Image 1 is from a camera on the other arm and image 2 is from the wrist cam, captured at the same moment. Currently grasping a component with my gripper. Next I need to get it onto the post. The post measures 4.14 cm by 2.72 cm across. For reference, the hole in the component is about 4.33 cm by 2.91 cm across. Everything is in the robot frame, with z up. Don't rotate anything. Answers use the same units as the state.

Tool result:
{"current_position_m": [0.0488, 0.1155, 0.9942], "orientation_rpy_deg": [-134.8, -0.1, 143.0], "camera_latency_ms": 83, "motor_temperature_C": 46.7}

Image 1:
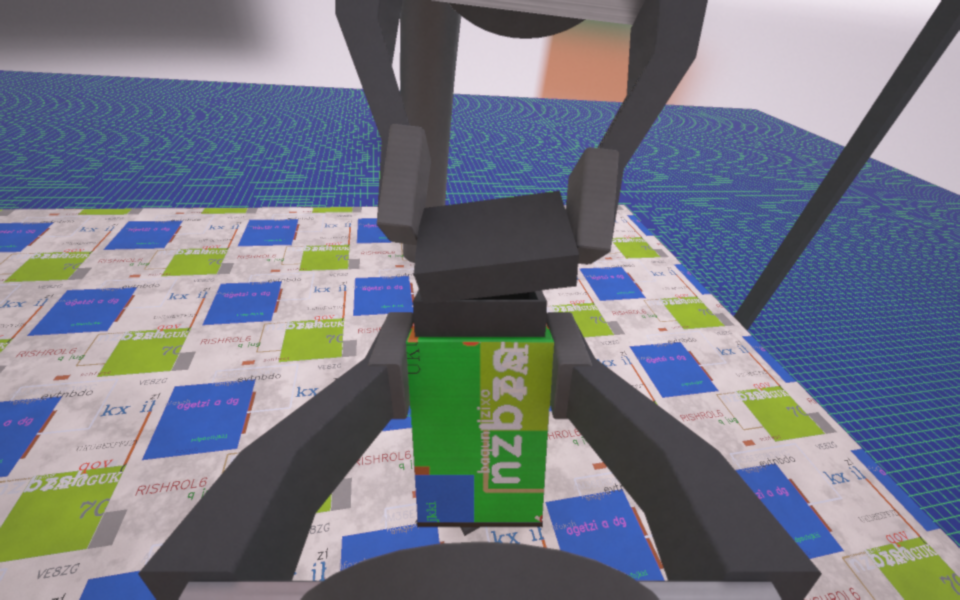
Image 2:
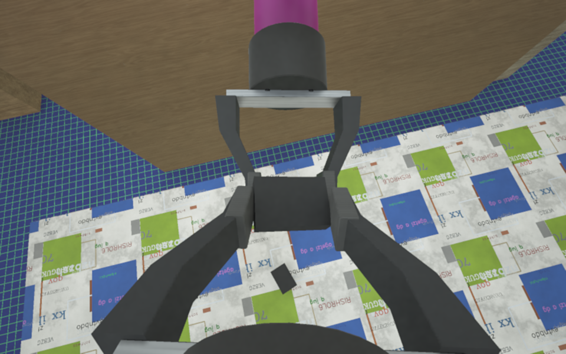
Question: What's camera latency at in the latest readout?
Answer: 83 ms
